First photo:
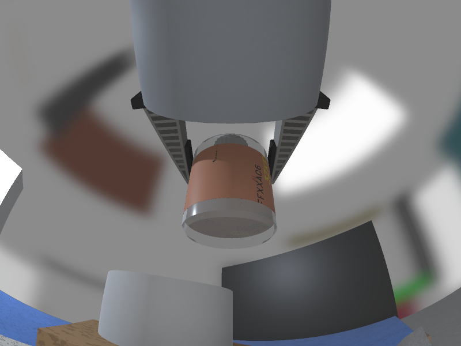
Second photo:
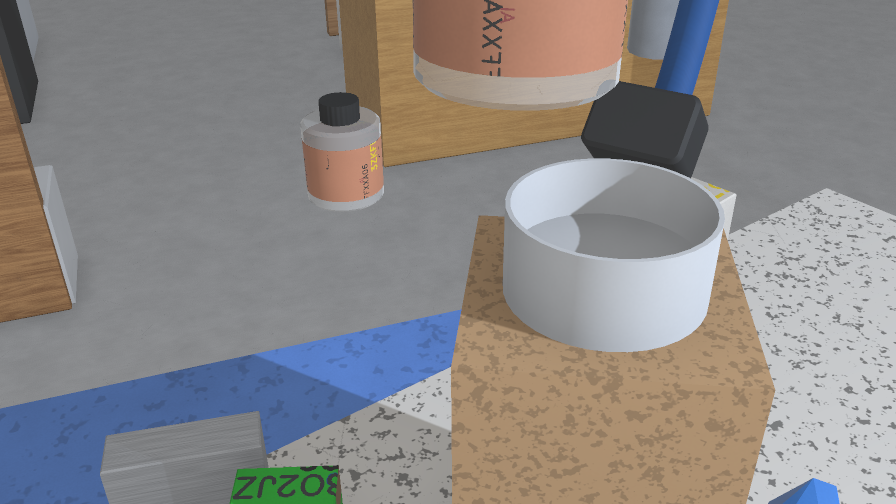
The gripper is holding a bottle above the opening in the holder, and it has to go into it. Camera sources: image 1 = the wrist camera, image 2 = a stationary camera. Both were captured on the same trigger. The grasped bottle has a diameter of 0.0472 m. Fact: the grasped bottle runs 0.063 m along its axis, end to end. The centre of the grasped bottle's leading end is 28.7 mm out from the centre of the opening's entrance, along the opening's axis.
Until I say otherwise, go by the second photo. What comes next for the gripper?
Swing the bottle's rear end 3° to the near side, pivoting on its bottom. Move the bottle 25 mm right and 4 mm to the near side. Then guide it straight in.
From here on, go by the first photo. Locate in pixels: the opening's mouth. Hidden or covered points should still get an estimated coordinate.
(169,288)
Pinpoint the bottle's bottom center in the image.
(229,236)
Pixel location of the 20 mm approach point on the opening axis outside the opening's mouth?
(175,246)
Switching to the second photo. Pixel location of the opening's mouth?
(612,204)
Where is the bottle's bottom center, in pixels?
(515,80)
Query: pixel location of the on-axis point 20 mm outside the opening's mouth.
(621,127)
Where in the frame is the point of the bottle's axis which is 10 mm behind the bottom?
(517,37)
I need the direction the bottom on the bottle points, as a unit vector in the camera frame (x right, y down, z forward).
[-0.01, 0.88, 0.47]
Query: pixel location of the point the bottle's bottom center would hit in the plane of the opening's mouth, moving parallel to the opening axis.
(511,190)
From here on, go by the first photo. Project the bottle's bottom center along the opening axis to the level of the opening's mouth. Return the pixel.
(228,294)
